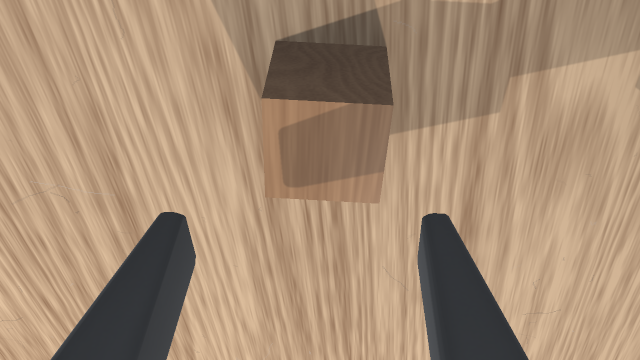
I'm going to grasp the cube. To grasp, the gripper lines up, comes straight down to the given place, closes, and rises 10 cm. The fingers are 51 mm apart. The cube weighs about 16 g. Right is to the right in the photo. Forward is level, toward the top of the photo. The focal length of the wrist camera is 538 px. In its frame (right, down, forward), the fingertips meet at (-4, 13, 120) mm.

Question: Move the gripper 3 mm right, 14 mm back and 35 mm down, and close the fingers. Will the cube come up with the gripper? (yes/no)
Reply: no
